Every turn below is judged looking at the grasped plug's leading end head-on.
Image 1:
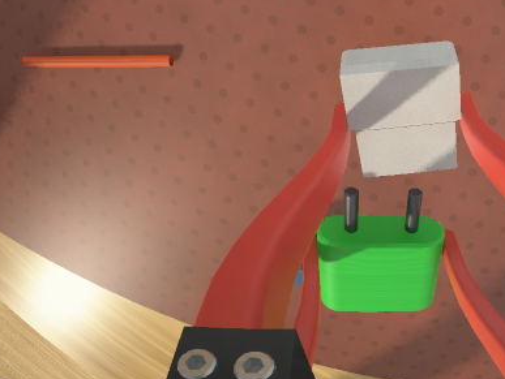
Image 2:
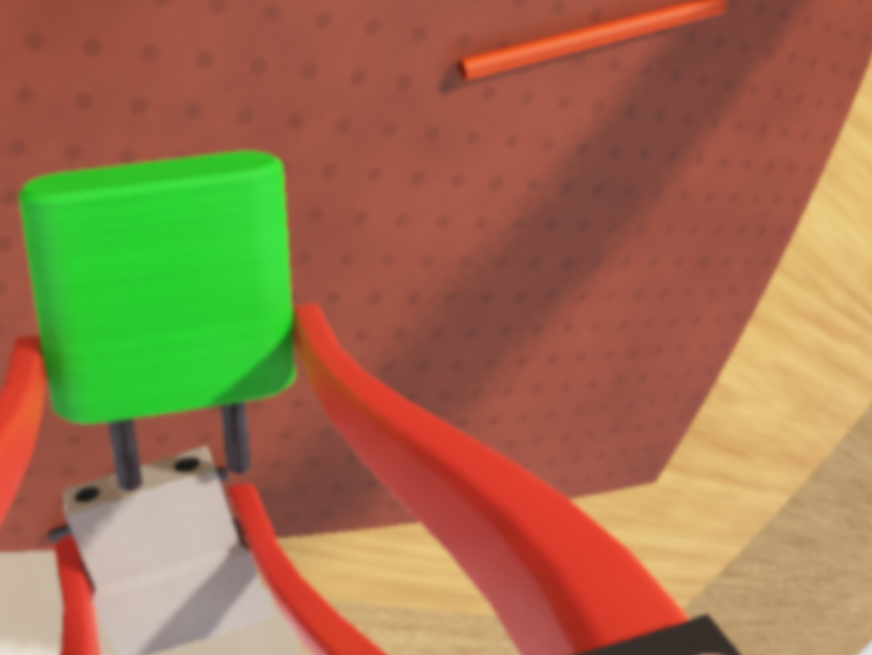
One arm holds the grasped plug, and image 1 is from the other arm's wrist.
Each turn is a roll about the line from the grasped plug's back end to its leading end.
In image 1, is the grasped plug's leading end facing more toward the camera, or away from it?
toward

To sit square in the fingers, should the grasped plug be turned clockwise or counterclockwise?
counterclockwise
